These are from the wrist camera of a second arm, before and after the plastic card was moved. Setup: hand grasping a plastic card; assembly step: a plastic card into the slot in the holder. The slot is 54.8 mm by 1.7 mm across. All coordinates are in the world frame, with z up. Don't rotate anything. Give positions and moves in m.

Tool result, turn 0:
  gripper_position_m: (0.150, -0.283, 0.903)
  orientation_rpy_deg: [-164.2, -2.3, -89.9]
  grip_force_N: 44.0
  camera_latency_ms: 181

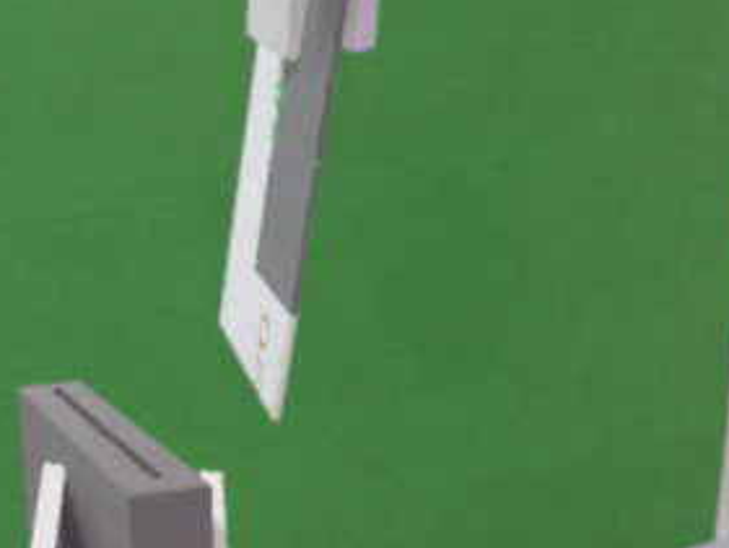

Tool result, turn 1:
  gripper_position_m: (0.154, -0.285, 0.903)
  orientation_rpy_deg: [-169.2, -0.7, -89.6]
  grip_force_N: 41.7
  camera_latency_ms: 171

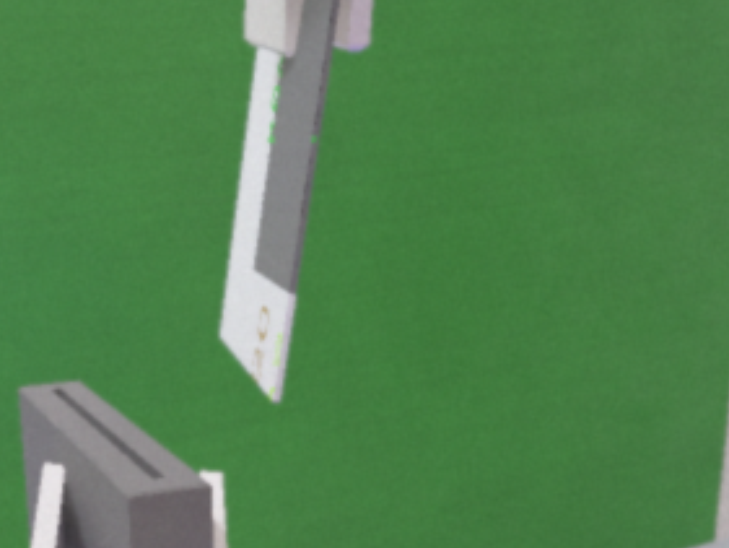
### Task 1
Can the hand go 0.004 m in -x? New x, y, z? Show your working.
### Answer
Now at (0.154, -0.285, 0.903)
Move by (-0.004, 0.000, 0.000)
x: 0.154 - 0.004 = 0.150
y: -0.285 + 0.000 = -0.285
z: 0.903 + 0.000 = 0.903
Answer: (0.150, -0.285, 0.903)

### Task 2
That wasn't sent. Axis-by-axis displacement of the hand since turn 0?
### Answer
(0.004, -0.002, 0.000)
